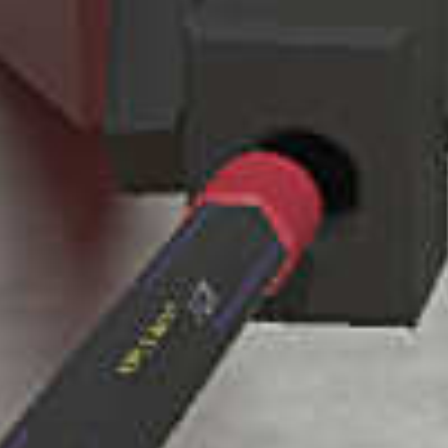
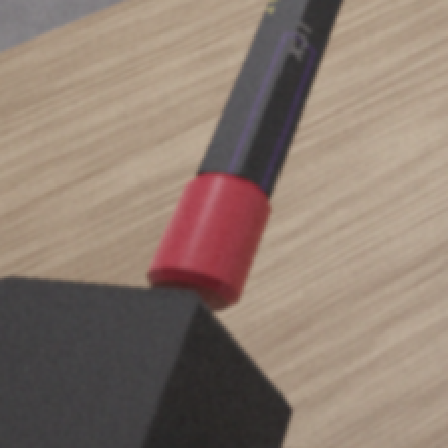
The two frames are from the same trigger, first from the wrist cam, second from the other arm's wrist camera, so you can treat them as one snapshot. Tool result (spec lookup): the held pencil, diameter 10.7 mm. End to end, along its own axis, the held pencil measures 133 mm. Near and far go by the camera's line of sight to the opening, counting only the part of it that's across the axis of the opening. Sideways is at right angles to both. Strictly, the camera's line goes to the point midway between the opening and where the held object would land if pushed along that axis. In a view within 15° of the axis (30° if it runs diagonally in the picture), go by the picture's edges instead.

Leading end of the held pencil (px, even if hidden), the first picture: (267, 203)
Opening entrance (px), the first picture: (298, 190)
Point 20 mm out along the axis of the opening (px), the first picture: (246, 262)
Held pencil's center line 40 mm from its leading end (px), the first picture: (141, 372)
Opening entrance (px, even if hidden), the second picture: (158, 341)
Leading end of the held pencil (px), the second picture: (190, 296)
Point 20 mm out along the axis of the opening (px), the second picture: (222, 181)
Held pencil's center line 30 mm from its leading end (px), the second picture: (275, 80)
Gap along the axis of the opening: 5.2 mm
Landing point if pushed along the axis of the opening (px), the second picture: (172, 341)
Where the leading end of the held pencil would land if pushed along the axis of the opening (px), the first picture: (280, 185)
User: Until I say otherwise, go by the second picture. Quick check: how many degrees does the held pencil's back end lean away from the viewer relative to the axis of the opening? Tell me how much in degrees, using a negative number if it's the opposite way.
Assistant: 0
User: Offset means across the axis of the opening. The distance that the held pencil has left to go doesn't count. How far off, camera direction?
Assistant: 1.2 mm too close to the camera.
